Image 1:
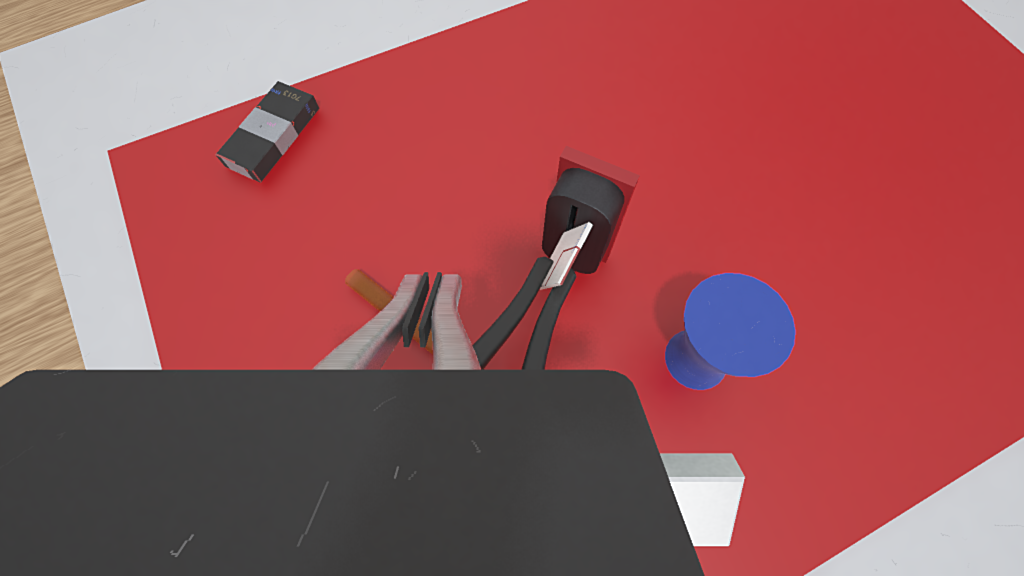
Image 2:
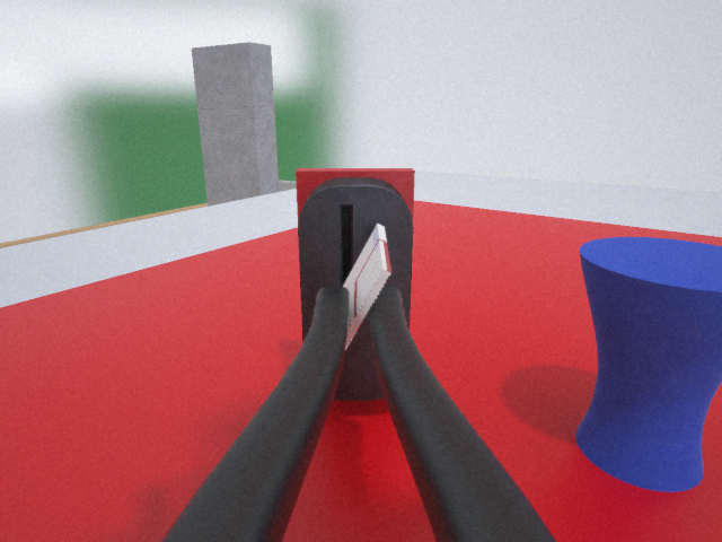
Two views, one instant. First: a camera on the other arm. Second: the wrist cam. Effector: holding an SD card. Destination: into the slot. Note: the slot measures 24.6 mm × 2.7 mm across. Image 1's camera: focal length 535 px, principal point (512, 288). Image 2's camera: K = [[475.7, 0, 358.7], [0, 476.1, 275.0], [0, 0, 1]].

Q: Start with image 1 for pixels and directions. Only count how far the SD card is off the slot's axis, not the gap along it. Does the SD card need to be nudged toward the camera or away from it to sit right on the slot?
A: Toward it

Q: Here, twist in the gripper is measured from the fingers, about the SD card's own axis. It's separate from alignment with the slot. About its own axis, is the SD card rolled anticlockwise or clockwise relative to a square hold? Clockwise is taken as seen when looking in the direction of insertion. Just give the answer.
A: clockwise

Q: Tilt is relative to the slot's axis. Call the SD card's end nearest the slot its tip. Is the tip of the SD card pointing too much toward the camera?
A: Yes

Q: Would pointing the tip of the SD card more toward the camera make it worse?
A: Yes

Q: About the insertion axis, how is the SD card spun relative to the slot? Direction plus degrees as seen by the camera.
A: CW 27°

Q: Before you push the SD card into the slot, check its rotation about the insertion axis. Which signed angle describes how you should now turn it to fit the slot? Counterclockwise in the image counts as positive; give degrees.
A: +27°
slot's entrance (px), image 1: (571, 220)
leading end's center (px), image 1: (577, 228)
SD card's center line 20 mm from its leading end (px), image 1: (559, 264)
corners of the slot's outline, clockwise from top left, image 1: (571, 205), (577, 207), (571, 234), (566, 232)
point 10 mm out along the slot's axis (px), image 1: (562, 237)
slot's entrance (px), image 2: (346, 250)
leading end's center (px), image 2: (360, 261)
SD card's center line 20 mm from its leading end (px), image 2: (360, 292)
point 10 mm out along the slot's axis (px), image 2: (345, 261)
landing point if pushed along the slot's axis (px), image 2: (360, 260)
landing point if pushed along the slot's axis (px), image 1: (578, 227)

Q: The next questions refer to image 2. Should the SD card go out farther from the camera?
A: No
